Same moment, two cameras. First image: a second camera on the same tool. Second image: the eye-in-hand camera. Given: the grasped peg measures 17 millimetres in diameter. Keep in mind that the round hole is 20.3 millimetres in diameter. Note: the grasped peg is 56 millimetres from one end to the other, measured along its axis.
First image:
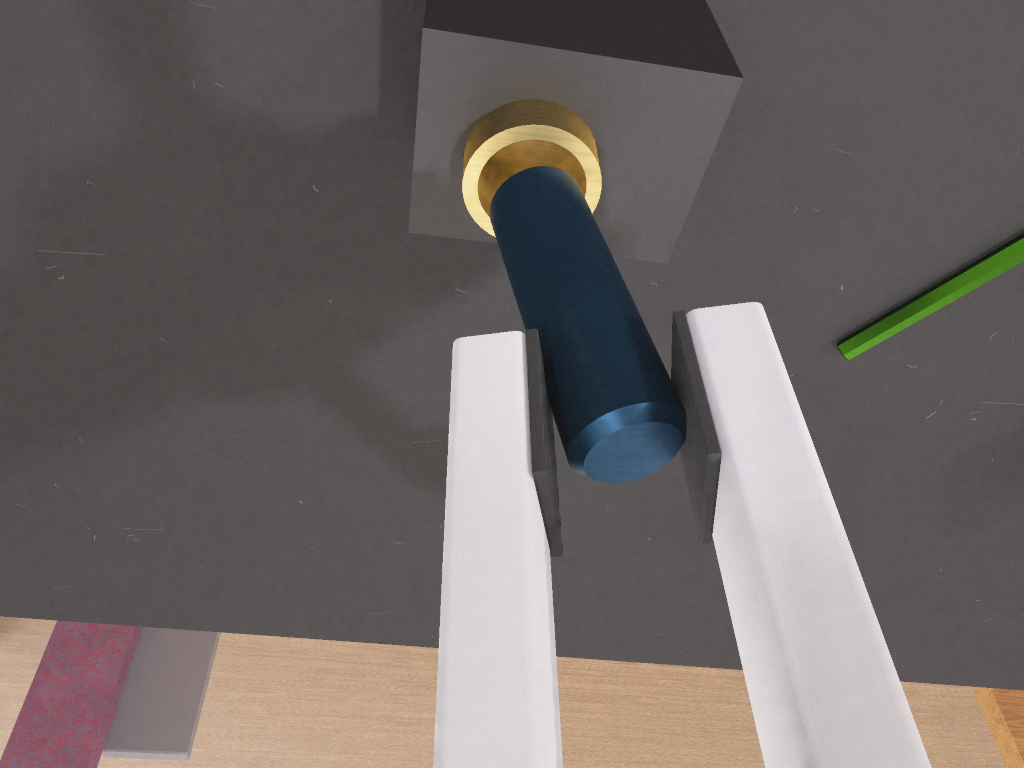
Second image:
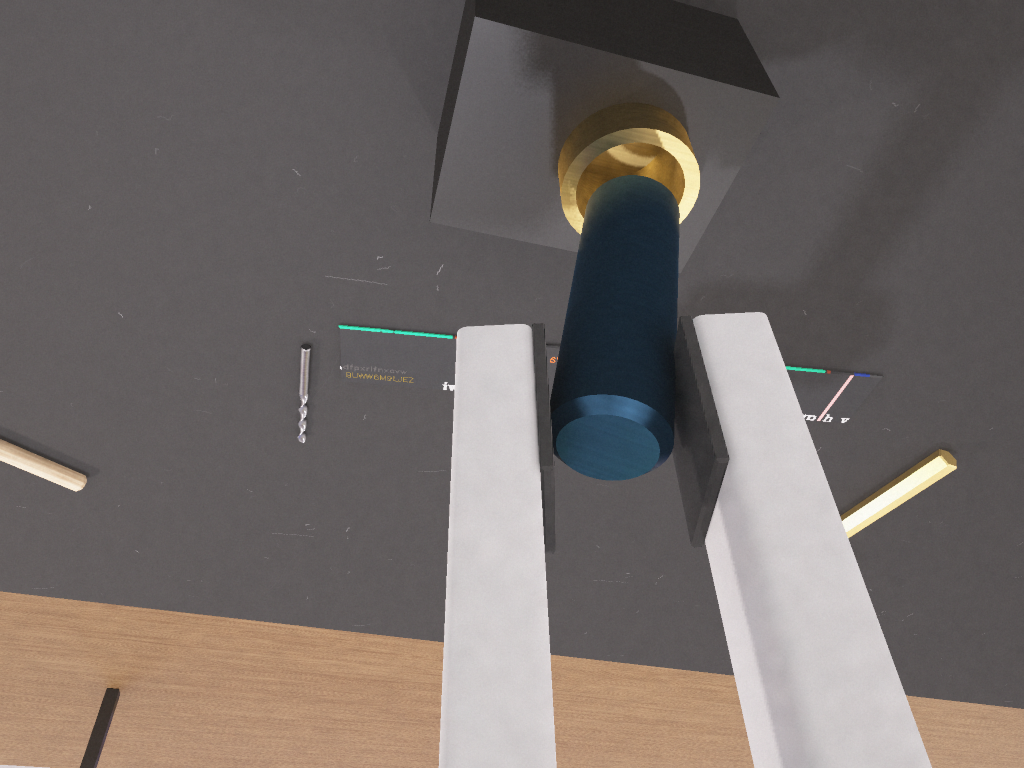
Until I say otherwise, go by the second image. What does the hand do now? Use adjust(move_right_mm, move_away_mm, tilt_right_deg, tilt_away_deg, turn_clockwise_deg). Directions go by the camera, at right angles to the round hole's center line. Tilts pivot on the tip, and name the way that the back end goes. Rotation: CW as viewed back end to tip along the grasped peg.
adjust(0.4, -0.7, 10, 6, 0)
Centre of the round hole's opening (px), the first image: (532, 189)
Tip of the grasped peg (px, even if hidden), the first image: (533, 202)
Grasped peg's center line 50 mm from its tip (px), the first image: (618, 417)
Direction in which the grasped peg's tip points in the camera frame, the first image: [-0.21, -0.75, 0.63]
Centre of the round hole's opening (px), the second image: (630, 191)
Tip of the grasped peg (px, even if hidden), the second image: (632, 212)
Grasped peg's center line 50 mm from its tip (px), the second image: (610, 414)
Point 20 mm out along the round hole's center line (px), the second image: (645, 260)
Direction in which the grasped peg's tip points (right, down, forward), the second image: [0.17, -0.71, 0.68]
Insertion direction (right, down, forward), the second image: [-0.02, -0.75, 0.66]
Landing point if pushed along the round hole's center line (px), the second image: (628, 195)
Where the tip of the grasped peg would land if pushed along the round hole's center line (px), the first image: (532, 185)
